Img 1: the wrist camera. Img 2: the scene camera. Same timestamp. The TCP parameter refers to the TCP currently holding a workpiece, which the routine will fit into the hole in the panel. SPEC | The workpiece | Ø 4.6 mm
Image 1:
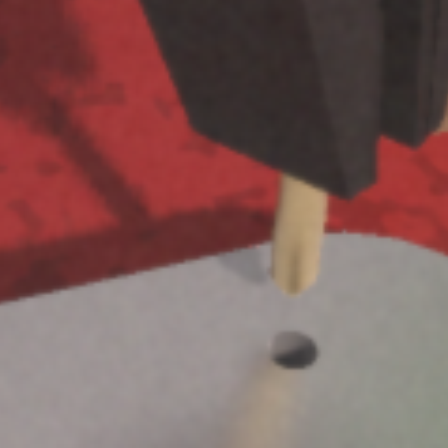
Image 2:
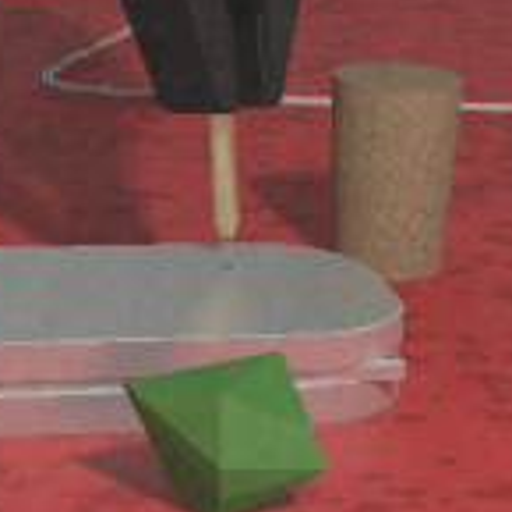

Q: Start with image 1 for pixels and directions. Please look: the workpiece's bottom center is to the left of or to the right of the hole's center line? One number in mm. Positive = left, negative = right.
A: +1.4

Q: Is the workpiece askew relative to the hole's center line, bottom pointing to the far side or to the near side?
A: Far side

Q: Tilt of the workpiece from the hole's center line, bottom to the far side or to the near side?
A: Far side

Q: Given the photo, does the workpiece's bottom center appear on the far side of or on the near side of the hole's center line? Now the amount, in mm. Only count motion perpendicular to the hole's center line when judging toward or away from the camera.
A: 4.2 mm to the far side

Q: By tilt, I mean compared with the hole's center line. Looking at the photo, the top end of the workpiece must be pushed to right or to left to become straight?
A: right

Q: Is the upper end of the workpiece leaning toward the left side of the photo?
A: Yes
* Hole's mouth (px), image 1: (292, 350)
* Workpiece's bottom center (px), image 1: (291, 288)
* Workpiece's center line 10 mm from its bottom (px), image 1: (299, 224)
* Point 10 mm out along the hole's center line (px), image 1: (308, 281)
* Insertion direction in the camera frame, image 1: [-0.15, 0.76, 0.63]
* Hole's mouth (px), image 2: (224, 265)
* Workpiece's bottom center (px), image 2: (226, 236)
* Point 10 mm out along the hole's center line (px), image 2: (226, 210)
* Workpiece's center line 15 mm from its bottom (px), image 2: (222, 154)
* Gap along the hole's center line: 4.1 mm
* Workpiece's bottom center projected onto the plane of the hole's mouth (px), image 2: (225, 258)
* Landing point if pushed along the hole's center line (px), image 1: (285, 316)
